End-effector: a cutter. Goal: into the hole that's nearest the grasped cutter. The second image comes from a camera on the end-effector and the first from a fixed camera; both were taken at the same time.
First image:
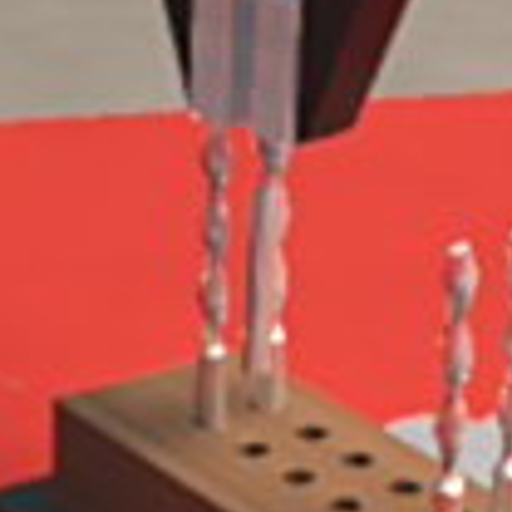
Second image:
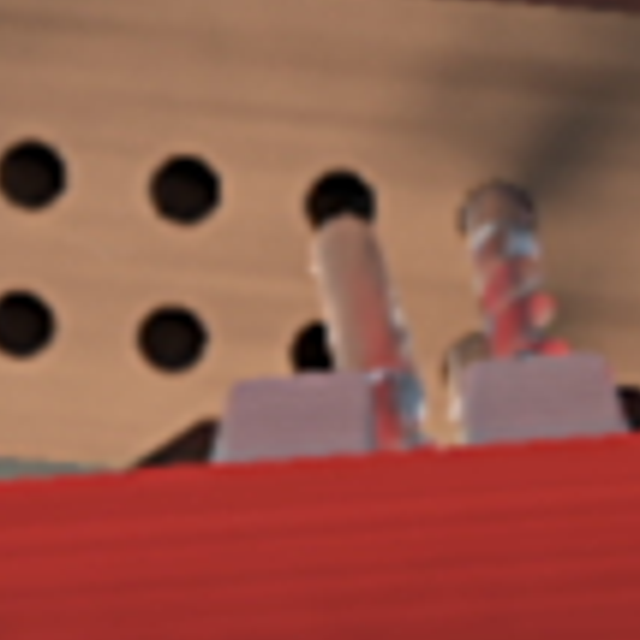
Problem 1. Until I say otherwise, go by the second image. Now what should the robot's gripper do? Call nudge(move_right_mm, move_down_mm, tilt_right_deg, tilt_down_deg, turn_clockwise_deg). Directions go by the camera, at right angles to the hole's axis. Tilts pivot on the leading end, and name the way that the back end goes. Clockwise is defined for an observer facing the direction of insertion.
nudge(-0.4, -0.5, -6, -7, 0)
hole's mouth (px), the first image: (252,448)
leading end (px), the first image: (255,373)
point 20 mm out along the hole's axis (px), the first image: (256,305)
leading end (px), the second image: (344,247)
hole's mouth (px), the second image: (340,204)
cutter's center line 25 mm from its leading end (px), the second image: (388,416)
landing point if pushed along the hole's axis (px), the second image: (347,213)
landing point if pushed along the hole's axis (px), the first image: (253,446)
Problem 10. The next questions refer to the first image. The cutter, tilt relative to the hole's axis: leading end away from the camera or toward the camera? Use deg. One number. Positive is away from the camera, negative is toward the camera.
-9
